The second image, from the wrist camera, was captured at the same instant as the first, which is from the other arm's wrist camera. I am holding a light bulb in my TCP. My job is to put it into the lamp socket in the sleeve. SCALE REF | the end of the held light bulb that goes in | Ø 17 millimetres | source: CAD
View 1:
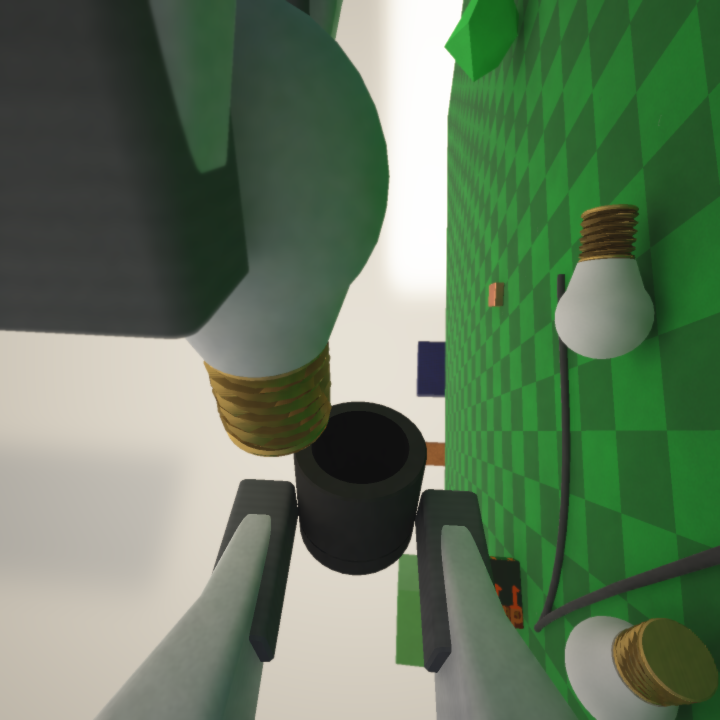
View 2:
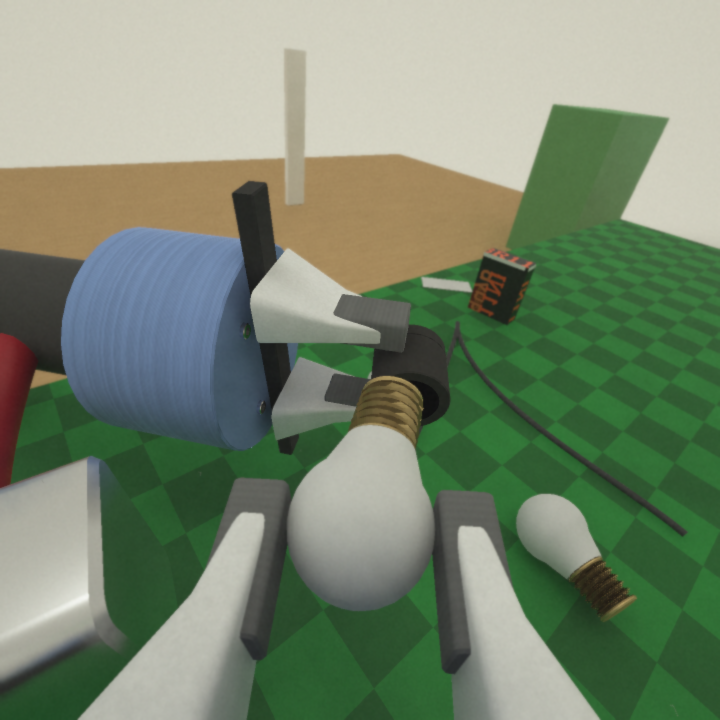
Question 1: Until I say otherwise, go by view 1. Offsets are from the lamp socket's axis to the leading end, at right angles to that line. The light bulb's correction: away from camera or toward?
Away from the camera.

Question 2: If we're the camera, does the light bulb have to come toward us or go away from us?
away from us

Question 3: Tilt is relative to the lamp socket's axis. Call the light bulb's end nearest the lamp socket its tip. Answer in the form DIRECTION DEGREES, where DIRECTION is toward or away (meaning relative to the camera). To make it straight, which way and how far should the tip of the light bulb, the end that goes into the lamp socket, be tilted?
toward 8

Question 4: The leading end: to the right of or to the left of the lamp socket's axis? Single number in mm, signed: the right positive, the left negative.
-13.9

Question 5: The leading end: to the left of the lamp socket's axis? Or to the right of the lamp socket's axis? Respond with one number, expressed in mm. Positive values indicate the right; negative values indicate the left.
-13.9
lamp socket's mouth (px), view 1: (360, 443)
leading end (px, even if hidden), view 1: (278, 414)
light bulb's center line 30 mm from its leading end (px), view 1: (249, 235)
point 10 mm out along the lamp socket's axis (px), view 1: (362, 402)
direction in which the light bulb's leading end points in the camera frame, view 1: [-0.04, 0.73, 0.68]
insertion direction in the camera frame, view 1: [-0.04, 0.82, 0.57]
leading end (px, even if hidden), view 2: (392, 397)
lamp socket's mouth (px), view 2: (409, 401)
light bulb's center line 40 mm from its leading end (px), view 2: (355, 546)
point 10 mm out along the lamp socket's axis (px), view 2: (408, 427)
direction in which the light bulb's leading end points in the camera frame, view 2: [0.24, -0.64, 0.73]
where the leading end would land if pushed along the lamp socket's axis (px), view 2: (393, 368)
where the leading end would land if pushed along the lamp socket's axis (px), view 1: (283, 463)
